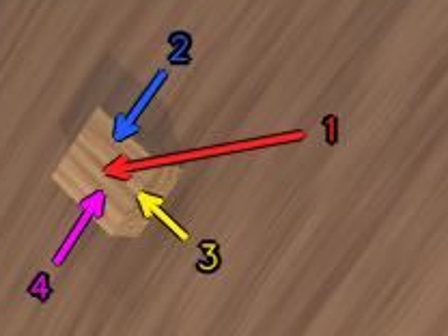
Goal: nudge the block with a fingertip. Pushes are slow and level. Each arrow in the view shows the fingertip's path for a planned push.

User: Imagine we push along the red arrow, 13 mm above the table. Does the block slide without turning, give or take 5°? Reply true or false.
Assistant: false
